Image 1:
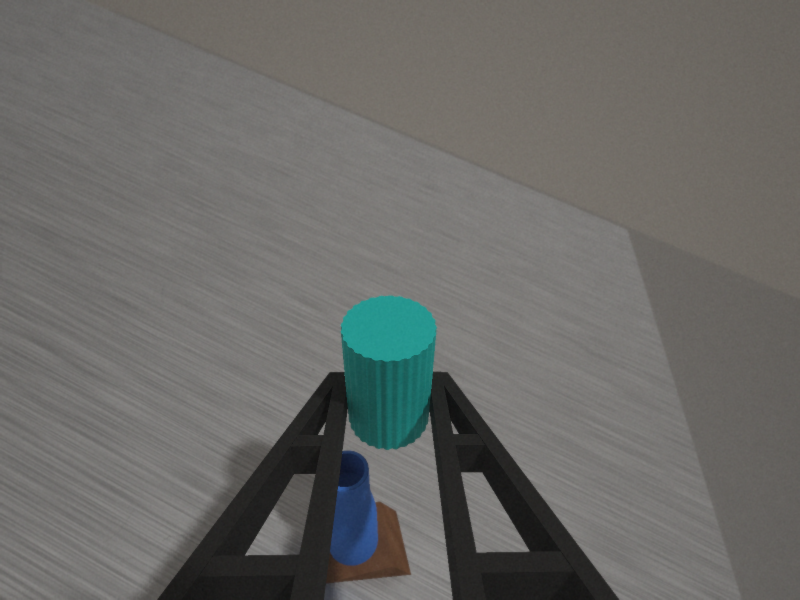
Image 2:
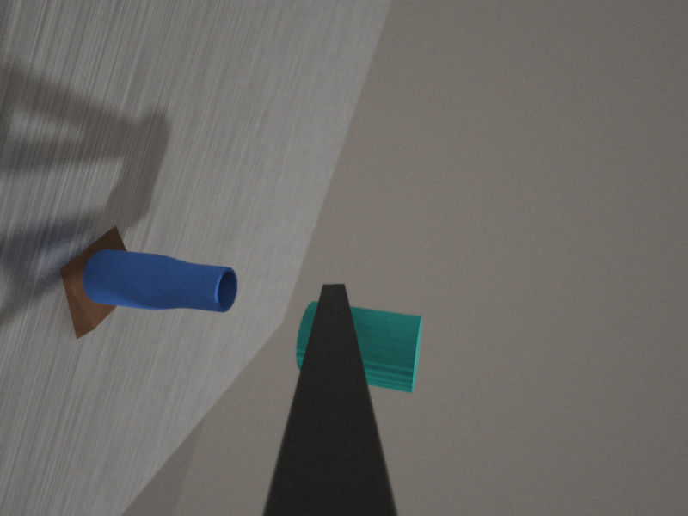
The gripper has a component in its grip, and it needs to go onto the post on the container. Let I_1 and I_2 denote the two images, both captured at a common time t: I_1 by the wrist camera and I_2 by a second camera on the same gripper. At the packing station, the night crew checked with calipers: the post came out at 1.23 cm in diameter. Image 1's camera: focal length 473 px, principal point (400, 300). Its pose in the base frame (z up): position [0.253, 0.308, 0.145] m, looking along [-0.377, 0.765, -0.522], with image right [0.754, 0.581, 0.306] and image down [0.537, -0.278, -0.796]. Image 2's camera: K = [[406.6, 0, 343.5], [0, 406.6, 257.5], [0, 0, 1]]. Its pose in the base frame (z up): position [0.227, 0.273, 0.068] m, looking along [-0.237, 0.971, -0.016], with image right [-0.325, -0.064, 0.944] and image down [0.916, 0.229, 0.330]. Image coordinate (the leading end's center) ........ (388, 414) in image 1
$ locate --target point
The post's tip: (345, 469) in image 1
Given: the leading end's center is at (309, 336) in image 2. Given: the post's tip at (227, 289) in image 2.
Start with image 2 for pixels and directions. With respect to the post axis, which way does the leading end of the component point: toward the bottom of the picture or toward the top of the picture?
up

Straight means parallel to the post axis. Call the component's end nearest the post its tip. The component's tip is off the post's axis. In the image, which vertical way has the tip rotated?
Up

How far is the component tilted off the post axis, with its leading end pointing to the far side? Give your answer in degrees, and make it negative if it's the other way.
2

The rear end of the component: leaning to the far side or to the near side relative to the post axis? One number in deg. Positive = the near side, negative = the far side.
2

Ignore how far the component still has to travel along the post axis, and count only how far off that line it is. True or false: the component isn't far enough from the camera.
False

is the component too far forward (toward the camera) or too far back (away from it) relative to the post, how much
too far back, 6 mm
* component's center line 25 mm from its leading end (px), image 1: (388, 339)
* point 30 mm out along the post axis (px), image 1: (337, 393)
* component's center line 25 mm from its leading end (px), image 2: (402, 351)
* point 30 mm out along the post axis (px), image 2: (336, 301)
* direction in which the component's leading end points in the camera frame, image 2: [-0.96, -0.11, 0.24]
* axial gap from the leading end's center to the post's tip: 0.022 m
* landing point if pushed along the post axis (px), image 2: (232, 326)
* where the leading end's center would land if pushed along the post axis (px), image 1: (389, 469)
